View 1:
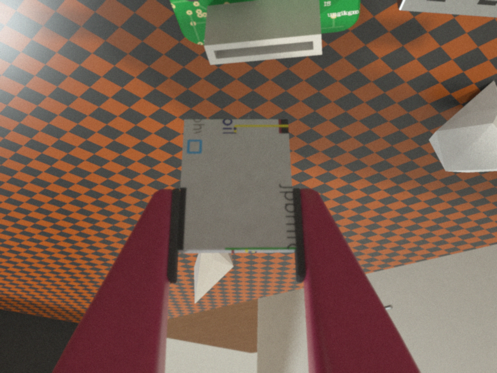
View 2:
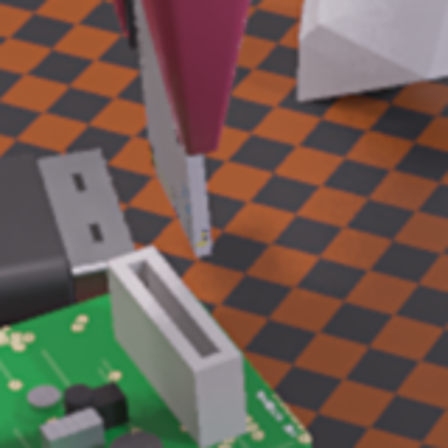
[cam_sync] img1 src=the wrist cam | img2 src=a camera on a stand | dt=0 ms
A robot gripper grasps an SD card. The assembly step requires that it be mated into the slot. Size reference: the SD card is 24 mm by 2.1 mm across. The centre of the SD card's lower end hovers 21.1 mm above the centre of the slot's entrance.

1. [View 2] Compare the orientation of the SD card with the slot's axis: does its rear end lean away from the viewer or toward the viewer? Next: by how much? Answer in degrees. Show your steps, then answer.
Leading end at x=181, y=208
10 mm back along its center line: x=174, y=146
If it were straight, that would be at x=176, y=147
The difference has a component of 1.6 px away from the viewer
At about 4.29 px/mm, that's 1.6 / 4.29 = 0.4 mm
Its rear end leans asin(0.4 / 10) = 2° that way, so its leading end points toward the viewer
Final answer: 2 degrees away

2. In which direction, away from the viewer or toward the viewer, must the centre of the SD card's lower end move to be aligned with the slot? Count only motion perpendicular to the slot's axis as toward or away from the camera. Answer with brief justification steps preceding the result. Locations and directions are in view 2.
View 2: leading end at x=181, y=208, slot at x=173, y=307
View 1: leading end at x=236, y=121, slot at x=263, y=50
Let g be the gap along the axis, d the offset away from view 2's camera, and s the offset to the right in view 2
s ≈ 2.3 mm
In view 2 it looks 13.2 mm out along the axis: 0.79 g + 0.61 d = 13.2
In view 1 it looks -6.1 mm across the axis (right is positive): 0.97 d - 0.24 s = -6.1
Solving: g = 21.1 mm, d = -5.7 mm
Final answer: Away

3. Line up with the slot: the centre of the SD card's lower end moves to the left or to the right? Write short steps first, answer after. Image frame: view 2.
Leading end at x=181, y=208, slot at x=173, y=307
Gap along the axis ≈ 21.1 mm
Pushed straight in, it lands at x=192, y=331
Its miss has a component of 16.9 px to the right
Scale that way ≈ 7.23 px/mm
Offset = 16.9 / 7.23 = 2.3 mm
Final answer: Left

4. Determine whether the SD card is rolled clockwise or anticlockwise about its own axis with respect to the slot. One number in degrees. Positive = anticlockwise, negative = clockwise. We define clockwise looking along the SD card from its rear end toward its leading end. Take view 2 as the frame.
-10

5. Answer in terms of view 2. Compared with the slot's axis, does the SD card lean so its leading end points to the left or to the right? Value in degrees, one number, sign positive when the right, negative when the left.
1
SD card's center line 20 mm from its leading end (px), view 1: x=236, y=198
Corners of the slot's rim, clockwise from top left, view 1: x=213, y=50, x=313, y=41, x=313, y=49, x=216, y=58
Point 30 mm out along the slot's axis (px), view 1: x=262, y=152
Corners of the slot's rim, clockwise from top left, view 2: x=125, y=264, x=145, y=258, x=221, y=352, x=201, y=358
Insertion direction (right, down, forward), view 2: [-0.01, 0.79, 0.62]
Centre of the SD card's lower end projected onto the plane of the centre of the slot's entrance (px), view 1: x=239, y=52

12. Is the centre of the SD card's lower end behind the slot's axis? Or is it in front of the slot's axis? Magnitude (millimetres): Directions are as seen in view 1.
1.1 mm behind

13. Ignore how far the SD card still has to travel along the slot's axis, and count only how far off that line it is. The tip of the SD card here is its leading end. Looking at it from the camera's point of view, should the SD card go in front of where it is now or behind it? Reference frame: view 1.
front
